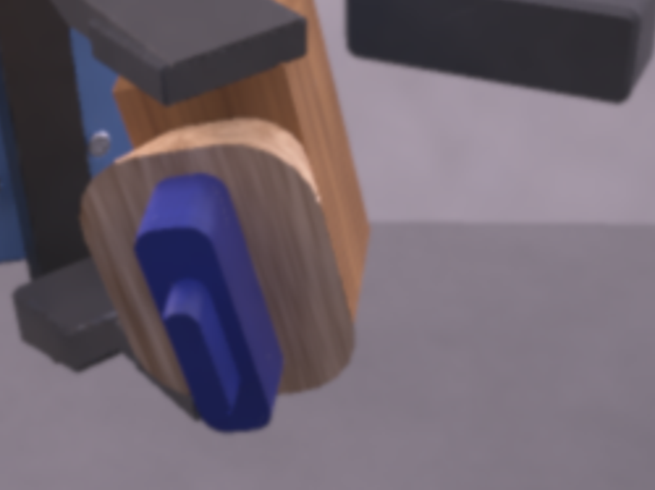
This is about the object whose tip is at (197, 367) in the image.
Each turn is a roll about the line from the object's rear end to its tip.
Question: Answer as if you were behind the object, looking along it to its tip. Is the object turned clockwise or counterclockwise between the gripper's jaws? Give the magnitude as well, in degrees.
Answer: 12.7° clockwise
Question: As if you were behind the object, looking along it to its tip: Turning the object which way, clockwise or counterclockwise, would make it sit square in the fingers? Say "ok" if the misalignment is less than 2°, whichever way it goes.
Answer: counterclockwise
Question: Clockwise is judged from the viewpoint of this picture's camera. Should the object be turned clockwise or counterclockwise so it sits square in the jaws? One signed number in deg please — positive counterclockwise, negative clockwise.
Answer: -12.7
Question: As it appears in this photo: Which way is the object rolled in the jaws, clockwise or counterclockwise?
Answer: counterclockwise
